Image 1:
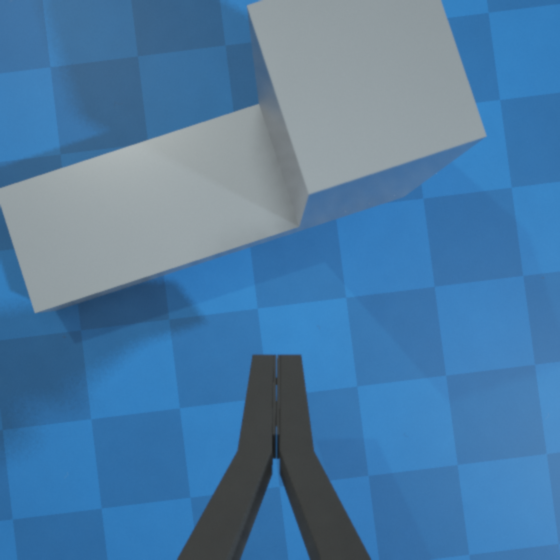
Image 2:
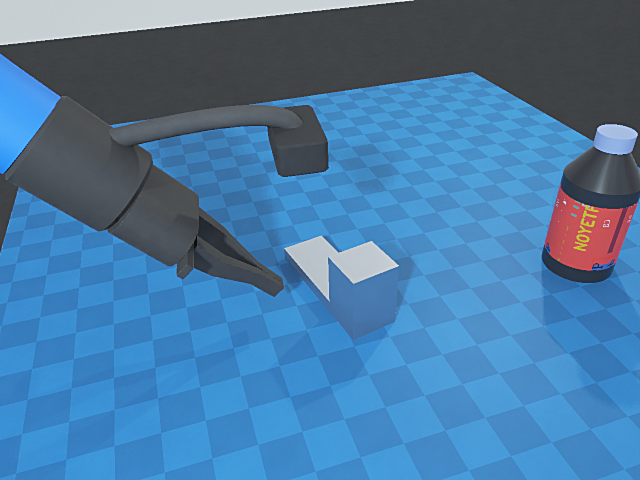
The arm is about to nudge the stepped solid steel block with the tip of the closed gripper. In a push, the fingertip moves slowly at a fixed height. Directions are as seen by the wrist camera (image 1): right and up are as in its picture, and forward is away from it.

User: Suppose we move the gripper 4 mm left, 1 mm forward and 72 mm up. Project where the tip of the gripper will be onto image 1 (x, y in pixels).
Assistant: (262, 113)

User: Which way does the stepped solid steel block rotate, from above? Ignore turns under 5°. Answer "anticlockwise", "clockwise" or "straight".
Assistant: straight

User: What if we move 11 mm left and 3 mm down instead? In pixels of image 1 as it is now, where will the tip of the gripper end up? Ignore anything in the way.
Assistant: (238, 377)
